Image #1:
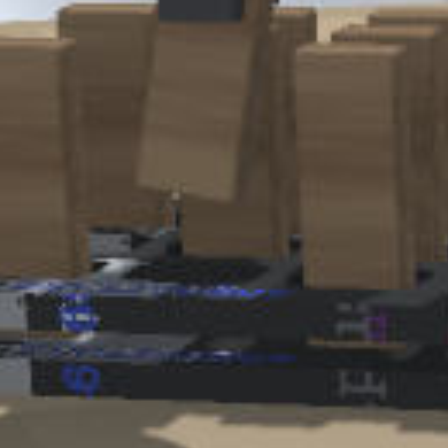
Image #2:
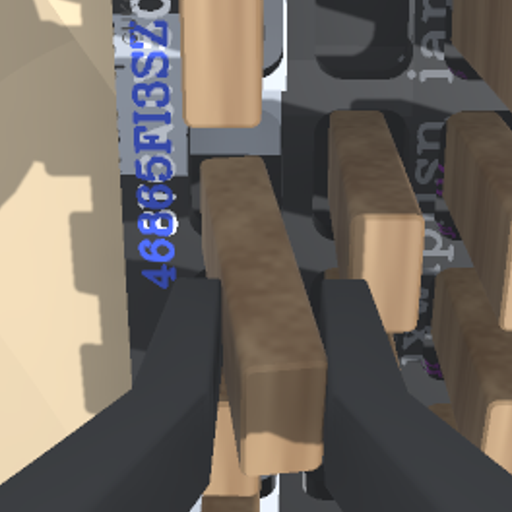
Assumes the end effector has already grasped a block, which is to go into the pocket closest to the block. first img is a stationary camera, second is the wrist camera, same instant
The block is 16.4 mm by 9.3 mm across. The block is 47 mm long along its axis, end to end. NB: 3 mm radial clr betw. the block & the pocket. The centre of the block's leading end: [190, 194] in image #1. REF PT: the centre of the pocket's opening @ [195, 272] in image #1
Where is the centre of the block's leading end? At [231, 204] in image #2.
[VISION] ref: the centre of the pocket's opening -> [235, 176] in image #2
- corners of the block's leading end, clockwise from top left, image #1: [136, 186], [154, 185], [244, 202], [228, 203]
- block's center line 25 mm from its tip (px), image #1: [212, 38]
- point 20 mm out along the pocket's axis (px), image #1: [188, 149]
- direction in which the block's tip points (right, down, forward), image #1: [-0.17, 0.97, 0.17]
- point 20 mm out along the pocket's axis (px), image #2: [229, 224]
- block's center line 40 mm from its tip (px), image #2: [274, 381]
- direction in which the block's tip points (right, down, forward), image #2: [-0.08, -0.46, 0.89]
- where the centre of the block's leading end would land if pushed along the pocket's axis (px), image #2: [235, 175]
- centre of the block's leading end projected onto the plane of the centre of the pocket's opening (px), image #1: [195, 272]
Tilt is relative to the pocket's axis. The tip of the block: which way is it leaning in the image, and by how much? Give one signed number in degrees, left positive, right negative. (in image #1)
11.2°
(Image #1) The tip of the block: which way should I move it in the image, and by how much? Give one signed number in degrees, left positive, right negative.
-11.2°
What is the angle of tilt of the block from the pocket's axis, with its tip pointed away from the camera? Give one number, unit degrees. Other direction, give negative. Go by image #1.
-5.9
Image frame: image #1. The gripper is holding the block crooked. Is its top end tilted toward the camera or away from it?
away
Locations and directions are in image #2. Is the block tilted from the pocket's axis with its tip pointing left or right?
left
